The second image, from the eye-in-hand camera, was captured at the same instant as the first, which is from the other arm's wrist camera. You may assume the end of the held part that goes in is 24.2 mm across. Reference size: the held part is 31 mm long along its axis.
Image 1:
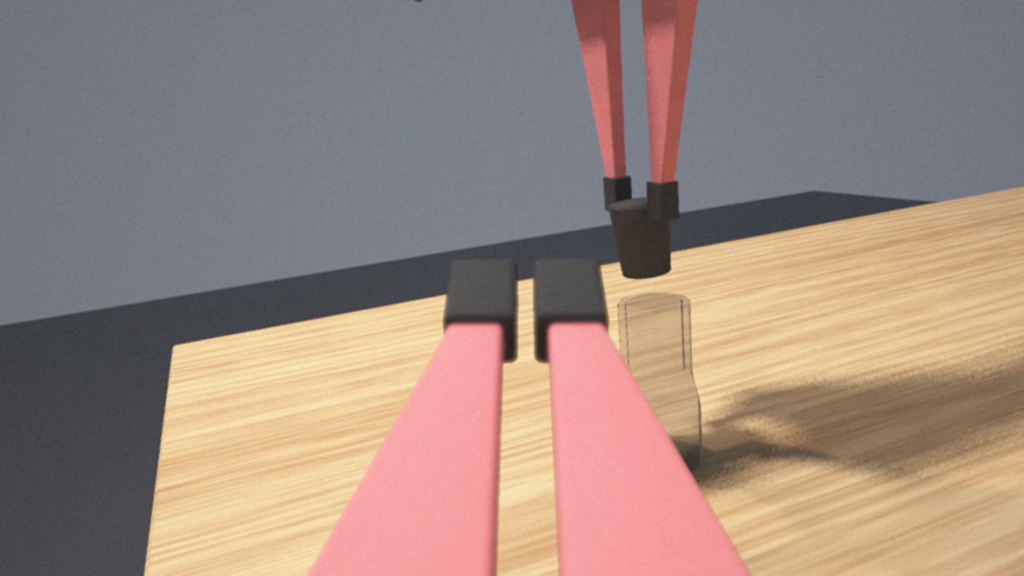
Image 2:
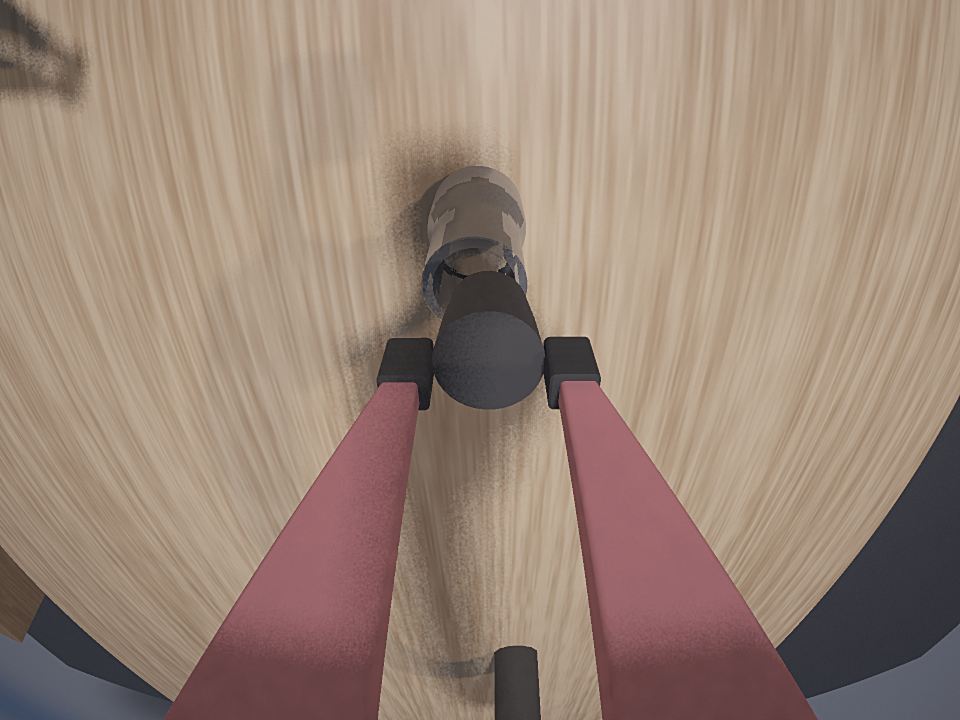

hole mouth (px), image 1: x=653, y=301
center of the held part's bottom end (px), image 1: x=646, y=271
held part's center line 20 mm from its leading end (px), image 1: x=641, y=227
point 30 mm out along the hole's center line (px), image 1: x=650, y=234
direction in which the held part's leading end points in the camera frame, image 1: [0.17, 0.94, 0.28]
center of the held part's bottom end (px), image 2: x=488, y=306
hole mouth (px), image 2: x=474, y=286
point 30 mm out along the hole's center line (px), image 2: x=472, y=340
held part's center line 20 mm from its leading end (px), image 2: x=488, y=340
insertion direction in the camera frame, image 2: [0.01, -0.57, 0.82]
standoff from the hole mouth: 12.9 mm
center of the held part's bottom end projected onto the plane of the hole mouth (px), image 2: x=488, y=286
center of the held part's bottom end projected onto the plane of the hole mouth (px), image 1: x=647, y=299
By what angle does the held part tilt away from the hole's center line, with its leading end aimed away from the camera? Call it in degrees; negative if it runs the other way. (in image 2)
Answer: +5
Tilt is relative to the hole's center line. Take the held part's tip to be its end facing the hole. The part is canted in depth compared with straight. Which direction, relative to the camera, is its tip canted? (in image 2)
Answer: Away from the camera
